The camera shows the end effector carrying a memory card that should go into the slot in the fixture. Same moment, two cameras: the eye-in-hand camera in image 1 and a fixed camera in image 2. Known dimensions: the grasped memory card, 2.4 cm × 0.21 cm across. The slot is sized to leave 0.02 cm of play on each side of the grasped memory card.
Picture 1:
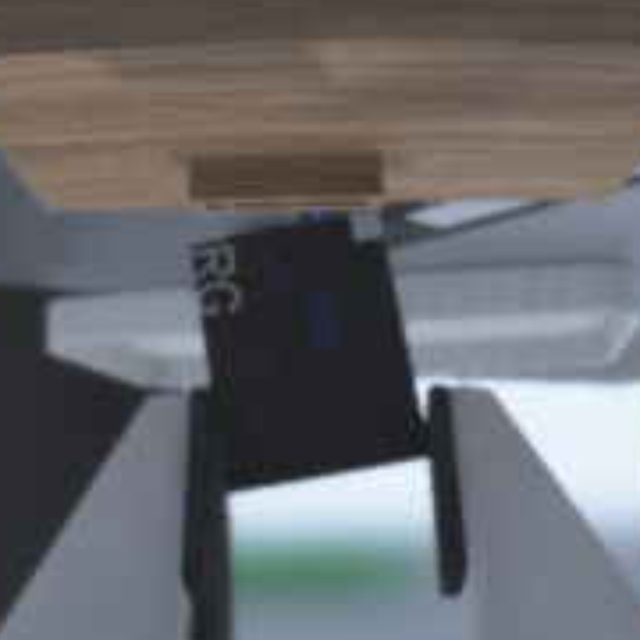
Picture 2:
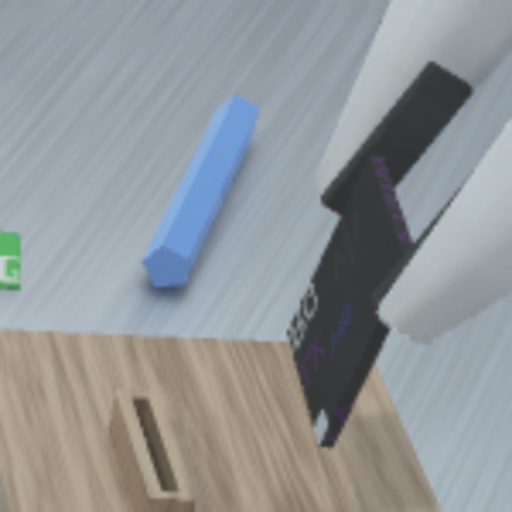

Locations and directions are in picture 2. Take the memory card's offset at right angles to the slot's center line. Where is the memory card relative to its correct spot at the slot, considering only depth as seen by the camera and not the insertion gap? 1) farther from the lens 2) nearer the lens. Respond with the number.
1
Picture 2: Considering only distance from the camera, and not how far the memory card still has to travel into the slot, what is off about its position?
It is too far from the camera
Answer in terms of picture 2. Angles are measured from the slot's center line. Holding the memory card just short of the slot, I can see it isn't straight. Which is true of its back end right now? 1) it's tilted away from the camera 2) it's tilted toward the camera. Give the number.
2
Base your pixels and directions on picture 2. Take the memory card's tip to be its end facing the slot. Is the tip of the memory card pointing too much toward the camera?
No
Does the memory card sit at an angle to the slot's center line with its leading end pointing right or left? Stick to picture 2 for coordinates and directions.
Left
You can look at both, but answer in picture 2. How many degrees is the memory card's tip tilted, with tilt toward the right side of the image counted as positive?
-11°
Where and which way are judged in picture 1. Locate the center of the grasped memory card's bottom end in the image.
(284, 228)
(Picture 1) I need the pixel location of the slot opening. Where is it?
(286, 204)
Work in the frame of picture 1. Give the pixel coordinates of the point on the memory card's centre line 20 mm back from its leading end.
(311, 378)
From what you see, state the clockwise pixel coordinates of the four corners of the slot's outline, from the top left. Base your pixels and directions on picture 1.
(202, 204), (369, 200), (368, 205), (204, 209)
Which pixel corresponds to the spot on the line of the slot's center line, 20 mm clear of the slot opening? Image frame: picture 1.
(288, 338)
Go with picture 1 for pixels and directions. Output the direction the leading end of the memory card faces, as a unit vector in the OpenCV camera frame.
[-0.18, -0.93, 0.32]
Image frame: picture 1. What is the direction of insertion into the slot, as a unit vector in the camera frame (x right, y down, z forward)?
[-0.03, -0.98, 0.17]
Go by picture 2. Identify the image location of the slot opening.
(154, 443)
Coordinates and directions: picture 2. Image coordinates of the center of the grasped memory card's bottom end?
(308, 391)
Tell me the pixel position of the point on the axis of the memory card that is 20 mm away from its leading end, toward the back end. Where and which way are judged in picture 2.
(361, 278)
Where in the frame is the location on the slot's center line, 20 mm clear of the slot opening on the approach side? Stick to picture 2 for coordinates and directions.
(177, 317)
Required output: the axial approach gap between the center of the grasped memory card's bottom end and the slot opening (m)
0.0093
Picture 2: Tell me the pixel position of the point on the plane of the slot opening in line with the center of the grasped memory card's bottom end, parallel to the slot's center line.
(296, 448)
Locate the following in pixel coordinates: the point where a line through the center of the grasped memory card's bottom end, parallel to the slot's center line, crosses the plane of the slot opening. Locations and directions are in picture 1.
(282, 158)
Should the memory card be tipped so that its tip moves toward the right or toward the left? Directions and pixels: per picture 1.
Its tip should move toward the right.
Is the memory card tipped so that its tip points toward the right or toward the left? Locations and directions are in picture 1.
Its tip points toward the left.
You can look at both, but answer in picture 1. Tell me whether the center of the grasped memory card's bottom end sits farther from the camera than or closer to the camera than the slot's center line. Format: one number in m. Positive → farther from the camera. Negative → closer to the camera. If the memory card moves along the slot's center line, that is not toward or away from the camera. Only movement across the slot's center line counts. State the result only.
-0.0201
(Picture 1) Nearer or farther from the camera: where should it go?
farther
